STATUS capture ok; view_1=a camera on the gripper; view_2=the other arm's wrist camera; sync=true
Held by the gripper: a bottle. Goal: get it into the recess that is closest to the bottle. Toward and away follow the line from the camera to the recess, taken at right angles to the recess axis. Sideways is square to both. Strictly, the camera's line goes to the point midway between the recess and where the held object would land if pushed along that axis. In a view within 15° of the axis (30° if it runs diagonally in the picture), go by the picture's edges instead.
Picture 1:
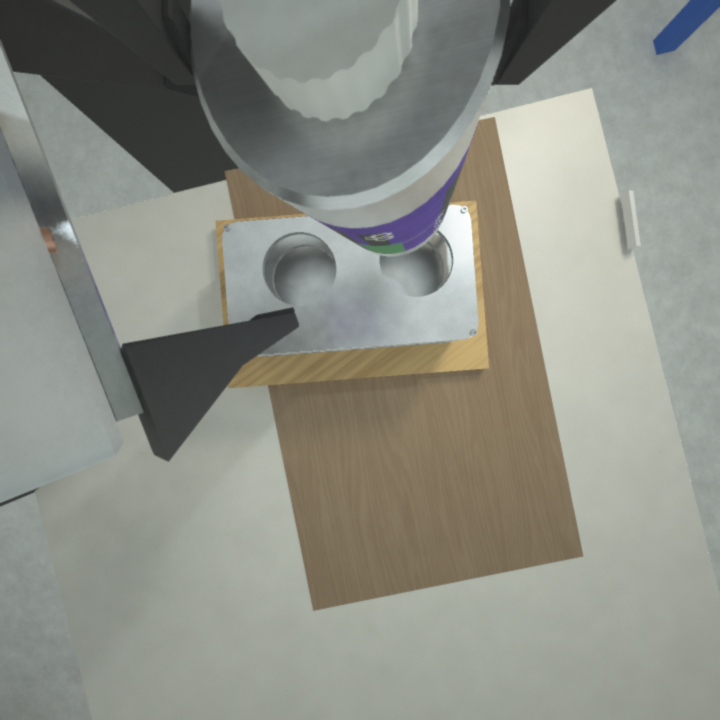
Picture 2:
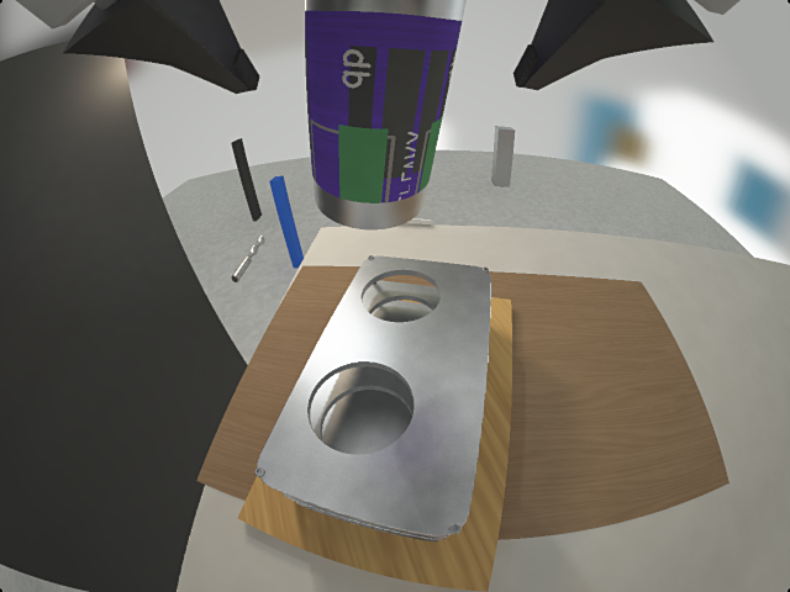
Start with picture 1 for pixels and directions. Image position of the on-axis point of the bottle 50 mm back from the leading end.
(382, 168)
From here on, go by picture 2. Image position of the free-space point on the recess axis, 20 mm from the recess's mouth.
(399, 273)
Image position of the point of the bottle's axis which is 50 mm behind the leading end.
(375, 112)
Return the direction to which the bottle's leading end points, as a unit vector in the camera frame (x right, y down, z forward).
[-0.10, 0.56, 0.82]
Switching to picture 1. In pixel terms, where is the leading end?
(393, 199)
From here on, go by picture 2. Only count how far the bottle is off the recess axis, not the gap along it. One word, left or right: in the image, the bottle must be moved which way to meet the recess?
right
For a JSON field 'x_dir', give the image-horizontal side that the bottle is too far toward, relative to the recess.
left
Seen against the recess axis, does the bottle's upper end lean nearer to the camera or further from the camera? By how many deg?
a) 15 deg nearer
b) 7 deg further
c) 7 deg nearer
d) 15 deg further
a
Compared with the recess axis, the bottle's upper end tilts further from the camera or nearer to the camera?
nearer
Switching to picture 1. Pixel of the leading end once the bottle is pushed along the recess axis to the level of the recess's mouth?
(381, 256)
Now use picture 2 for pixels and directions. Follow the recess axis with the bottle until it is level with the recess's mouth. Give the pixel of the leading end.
(383, 318)
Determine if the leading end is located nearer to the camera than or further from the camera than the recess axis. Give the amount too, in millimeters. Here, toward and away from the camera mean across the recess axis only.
nearer, 27.1 mm
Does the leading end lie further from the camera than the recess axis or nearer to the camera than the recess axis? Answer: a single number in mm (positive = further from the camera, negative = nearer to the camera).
-27.1
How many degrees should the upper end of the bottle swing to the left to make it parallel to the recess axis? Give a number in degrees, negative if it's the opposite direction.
8
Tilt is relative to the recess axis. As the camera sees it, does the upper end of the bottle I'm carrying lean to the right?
Yes
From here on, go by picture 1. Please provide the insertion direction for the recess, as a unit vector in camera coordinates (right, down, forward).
[0.00, 0.00, 1.00]
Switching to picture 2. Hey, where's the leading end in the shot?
(369, 195)
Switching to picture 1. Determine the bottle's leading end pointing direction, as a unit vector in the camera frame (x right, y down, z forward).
[0.19, -0.23, 0.96]
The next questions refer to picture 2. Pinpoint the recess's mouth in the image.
(400, 293)
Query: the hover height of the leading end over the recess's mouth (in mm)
97.3 mm
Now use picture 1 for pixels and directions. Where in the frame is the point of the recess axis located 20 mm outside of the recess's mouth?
(420, 252)
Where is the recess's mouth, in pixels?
(416, 259)
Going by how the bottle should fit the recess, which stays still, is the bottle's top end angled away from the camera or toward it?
The top end is angled 16 degrees toward the camera.
